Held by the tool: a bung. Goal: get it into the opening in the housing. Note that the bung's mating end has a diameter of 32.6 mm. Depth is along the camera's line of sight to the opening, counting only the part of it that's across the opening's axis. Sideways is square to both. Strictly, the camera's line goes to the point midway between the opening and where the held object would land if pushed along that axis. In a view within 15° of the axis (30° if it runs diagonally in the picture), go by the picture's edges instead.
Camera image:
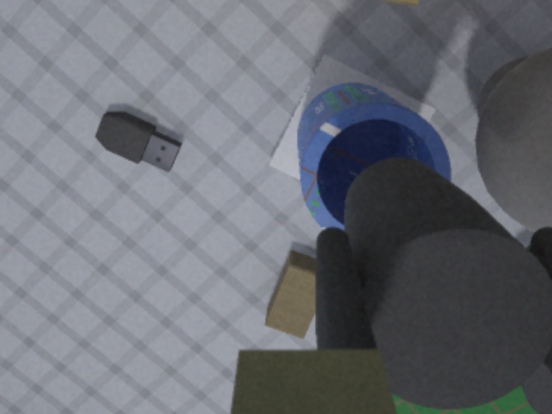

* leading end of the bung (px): [396, 207]
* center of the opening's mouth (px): [376, 177]
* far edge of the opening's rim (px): [405, 225]
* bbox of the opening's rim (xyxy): [317, 119, 435, 234]
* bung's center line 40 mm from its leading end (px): [446, 303]
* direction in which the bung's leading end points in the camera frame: [0.00, -0.20, 0.98]
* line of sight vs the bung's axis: 27.6°
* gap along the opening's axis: 10.5 mm
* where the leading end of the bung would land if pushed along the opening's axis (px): [388, 194]
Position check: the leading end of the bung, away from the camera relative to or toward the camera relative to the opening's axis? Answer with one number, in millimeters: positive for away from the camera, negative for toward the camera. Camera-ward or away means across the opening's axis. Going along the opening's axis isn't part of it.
6.0
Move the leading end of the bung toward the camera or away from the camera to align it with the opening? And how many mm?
toward, 6.0 mm
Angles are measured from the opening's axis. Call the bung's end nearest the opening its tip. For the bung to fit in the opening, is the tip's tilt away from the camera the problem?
No
